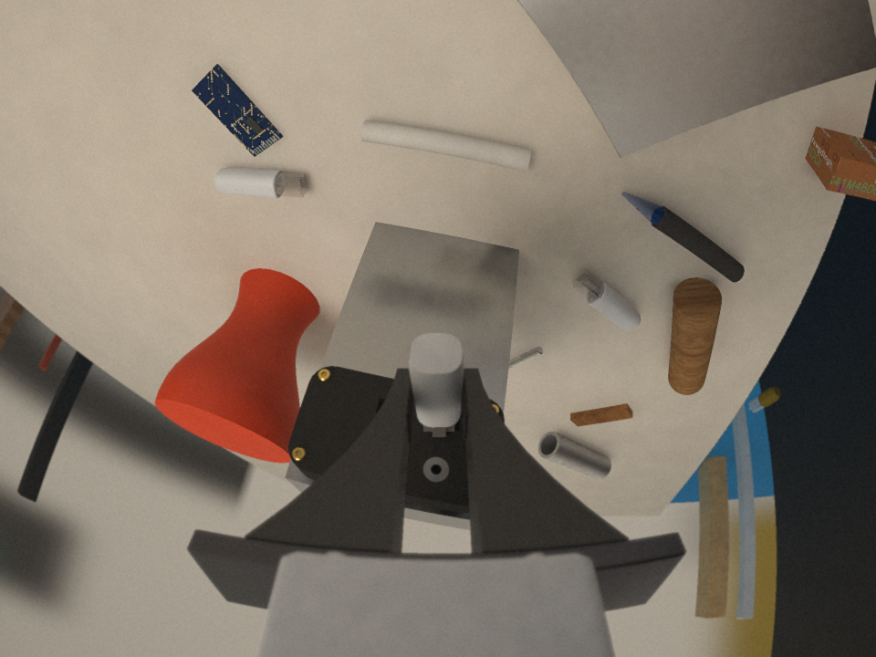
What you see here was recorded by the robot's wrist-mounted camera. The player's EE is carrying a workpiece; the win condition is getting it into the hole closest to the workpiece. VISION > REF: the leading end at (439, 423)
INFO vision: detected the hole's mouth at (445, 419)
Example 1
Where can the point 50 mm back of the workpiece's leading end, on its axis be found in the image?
(436, 362)

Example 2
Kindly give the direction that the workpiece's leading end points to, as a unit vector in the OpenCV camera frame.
[0.03, 0.54, 0.84]

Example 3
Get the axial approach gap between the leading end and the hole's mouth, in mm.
0.8 mm

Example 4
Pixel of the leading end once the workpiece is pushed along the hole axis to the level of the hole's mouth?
(439, 424)

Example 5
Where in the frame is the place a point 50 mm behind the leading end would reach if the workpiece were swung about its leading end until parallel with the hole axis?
(456, 364)

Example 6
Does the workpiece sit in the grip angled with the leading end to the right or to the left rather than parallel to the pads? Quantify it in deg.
Right, 1°

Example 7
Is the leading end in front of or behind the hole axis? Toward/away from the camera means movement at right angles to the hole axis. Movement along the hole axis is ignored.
In front

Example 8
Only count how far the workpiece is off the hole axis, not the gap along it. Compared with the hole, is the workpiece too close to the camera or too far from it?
Too close

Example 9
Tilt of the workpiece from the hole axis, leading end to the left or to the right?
Right

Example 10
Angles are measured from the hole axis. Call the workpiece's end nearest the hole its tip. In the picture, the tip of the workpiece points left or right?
right

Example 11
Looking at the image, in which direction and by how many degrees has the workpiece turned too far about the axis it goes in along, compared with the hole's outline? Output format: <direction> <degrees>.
counterclockwise 10

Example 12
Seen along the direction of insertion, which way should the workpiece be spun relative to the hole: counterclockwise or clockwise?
It should be spun clockwise.
